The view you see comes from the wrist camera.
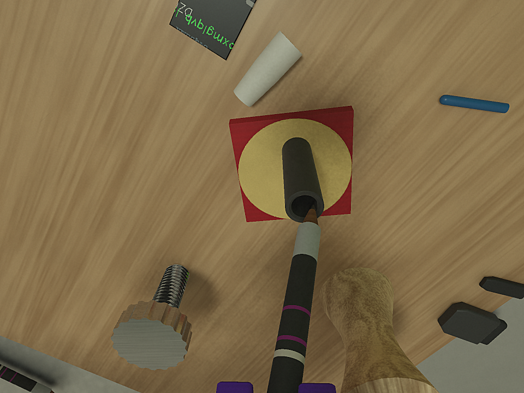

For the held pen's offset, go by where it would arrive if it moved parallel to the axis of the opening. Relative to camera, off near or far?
Near
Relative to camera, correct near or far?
Far
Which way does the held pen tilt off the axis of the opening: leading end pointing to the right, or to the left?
right
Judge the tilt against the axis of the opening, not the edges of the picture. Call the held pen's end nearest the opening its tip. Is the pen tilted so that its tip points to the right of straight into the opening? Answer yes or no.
yes
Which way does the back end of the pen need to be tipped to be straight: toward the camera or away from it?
The back end needs to be tipped toward the camera.
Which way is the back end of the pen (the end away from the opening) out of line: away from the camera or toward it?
Away from the camera
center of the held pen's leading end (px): (313, 205)
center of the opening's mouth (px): (304, 207)
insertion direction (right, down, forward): [0.04, -0.55, 0.84]
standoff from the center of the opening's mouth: 4 mm
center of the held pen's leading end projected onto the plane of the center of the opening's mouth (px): (312, 200)
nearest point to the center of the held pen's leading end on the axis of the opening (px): (305, 212)
